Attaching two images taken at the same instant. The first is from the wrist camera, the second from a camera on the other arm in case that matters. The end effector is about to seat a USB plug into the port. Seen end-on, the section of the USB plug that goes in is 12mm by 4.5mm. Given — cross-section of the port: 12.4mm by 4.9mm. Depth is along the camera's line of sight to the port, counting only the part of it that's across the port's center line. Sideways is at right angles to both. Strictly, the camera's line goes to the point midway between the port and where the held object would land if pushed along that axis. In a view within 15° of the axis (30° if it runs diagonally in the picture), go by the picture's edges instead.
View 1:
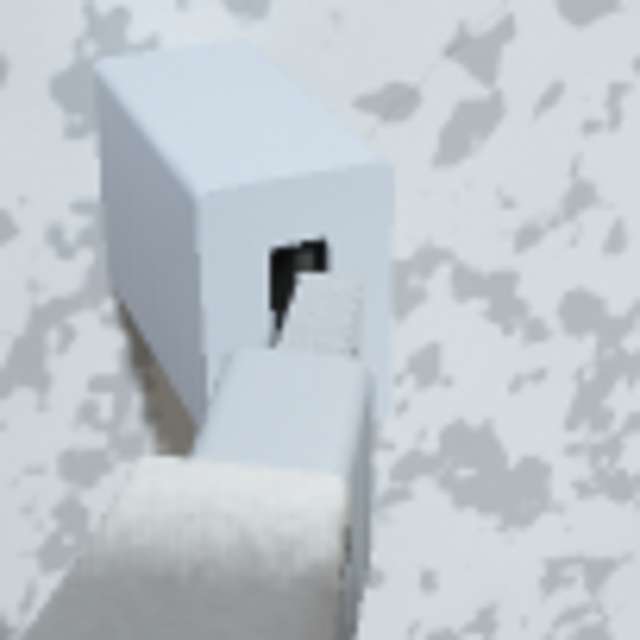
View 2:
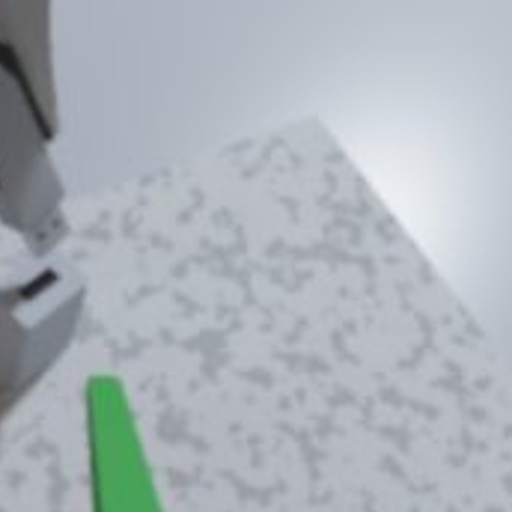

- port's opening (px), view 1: [300, 313]
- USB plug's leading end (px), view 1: [333, 342]
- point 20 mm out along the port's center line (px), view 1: [404, 439]
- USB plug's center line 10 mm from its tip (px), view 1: [307, 434]
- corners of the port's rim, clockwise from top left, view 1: [269, 248], [327, 237], [329, 374], [274, 387]
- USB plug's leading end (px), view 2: [51, 244]
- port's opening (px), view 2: [39, 284]
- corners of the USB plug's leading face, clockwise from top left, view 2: [29, 256], [61, 227], [72, 232], [40, 260]
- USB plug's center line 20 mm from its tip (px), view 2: [23, 184]
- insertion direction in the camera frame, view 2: [-0.09, 0.59, 0.80]
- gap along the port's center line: 13 mm
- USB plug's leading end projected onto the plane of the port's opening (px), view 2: [45, 270]
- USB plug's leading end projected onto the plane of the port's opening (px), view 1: [272, 269]
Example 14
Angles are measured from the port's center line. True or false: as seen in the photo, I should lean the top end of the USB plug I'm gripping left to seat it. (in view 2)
False
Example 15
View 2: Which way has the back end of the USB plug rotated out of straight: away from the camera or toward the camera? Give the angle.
Away from the camera, 13.1°
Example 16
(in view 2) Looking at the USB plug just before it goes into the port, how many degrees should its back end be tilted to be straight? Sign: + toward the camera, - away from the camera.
+13.1°
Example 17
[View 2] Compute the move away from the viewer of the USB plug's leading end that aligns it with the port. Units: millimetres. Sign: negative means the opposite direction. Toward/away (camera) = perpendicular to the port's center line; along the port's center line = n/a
-5
